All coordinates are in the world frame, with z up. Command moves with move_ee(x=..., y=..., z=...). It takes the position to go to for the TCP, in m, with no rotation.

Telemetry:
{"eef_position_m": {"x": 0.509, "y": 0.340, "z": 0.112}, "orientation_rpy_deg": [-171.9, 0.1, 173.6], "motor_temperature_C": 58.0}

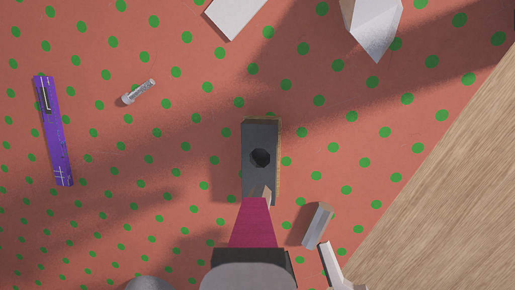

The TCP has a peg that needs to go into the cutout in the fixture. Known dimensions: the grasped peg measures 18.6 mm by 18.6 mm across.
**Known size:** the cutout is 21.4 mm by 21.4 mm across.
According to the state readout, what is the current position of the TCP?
{"x": 0.509, "y": 0.340, "z": 0.112}
